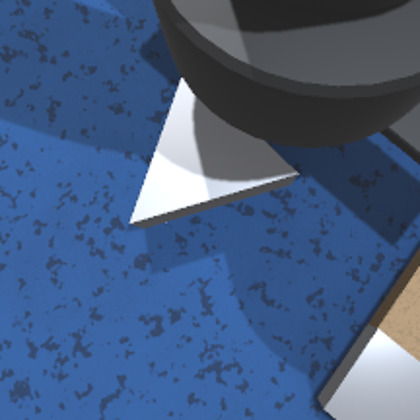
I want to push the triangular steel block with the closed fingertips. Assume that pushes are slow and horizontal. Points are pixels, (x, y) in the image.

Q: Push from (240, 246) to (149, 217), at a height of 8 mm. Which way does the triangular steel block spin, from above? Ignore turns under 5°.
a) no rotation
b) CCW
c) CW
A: c
